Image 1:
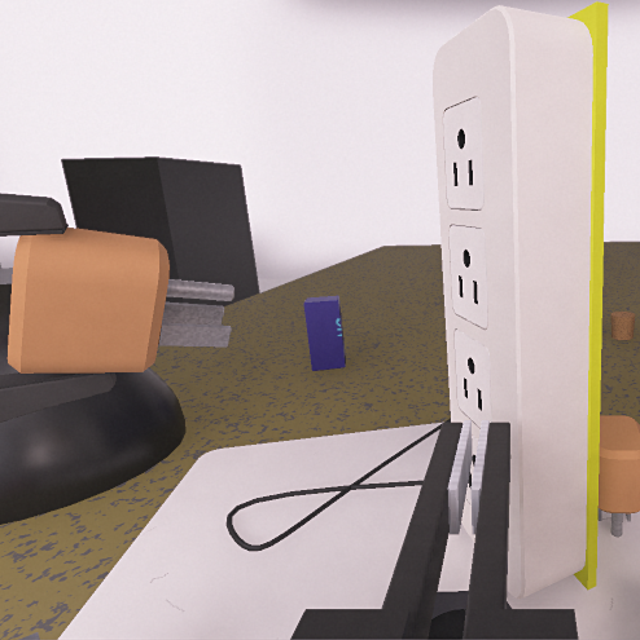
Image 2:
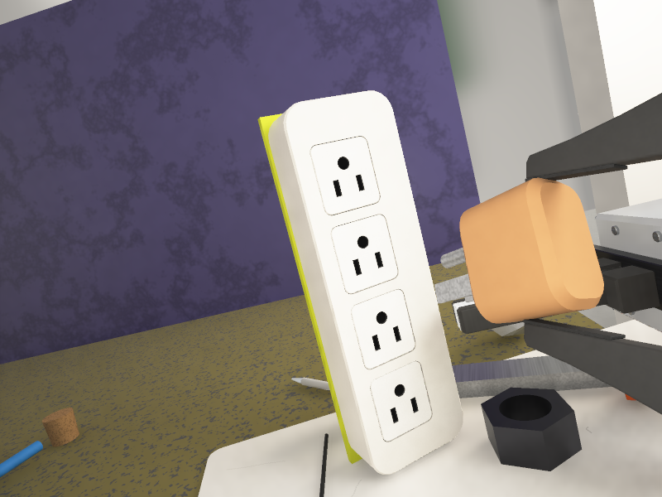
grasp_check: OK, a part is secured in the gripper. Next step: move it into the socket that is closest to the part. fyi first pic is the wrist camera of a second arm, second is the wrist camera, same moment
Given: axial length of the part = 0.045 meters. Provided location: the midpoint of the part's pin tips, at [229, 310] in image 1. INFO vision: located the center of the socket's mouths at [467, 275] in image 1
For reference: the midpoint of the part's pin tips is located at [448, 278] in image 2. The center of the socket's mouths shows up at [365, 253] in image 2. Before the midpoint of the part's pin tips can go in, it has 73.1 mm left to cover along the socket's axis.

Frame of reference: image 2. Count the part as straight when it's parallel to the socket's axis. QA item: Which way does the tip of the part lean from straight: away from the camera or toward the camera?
The tip leans 6° toward the camera.

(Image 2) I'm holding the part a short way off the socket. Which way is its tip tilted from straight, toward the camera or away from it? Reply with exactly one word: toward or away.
toward

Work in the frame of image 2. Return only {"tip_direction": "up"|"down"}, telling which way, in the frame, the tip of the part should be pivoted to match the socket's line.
{"tip_direction": "up"}

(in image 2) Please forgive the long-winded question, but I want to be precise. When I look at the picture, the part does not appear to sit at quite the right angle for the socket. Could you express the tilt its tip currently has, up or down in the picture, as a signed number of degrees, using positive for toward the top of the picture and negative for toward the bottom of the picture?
-17°

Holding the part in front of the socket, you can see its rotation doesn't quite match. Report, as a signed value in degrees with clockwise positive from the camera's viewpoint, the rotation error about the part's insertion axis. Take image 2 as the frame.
+16 degrees

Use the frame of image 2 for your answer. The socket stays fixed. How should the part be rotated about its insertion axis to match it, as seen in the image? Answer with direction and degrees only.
counterclockwise 16 degrees

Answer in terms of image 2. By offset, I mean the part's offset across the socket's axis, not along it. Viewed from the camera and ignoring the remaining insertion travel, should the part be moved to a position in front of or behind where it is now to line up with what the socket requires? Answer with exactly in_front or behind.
behind

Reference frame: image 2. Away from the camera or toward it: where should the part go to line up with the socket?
Away from it
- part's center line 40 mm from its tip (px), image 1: [42, 299]
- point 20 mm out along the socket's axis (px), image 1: [411, 281]
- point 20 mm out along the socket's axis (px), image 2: [386, 254]
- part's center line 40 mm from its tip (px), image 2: [555, 244]
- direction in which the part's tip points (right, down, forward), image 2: [-0.49, 0.28, 0.83]
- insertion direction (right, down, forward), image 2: [-0.40, -0.01, 0.92]
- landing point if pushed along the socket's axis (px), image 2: [351, 268]
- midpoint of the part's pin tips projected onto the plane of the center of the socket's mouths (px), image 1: [457, 284]

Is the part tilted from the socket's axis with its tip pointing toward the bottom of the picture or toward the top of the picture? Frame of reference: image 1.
down

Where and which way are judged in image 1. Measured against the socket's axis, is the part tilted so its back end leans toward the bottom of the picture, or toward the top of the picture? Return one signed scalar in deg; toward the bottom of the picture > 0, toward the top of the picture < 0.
-12
